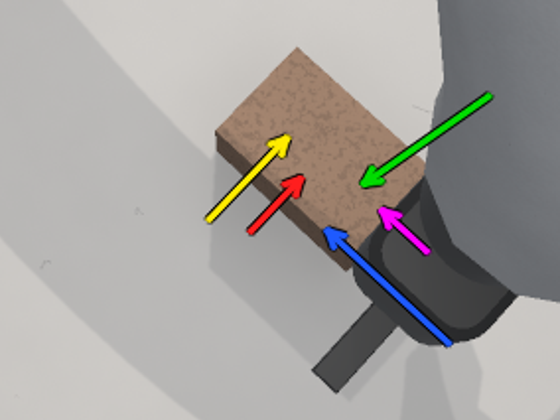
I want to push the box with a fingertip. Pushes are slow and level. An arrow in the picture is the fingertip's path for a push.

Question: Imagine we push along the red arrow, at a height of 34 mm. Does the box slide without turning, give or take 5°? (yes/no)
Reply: yes
